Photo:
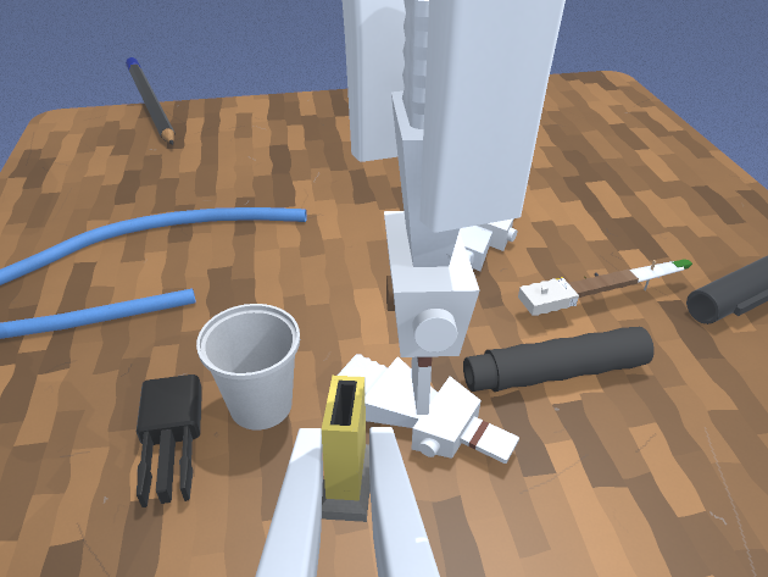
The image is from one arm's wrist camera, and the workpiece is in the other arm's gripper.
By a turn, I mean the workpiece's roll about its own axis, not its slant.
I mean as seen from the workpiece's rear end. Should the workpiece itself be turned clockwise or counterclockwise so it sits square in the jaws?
Counterclockwise

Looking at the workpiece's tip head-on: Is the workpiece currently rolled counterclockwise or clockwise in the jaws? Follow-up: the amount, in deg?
Counterclockwise, 18 degrees
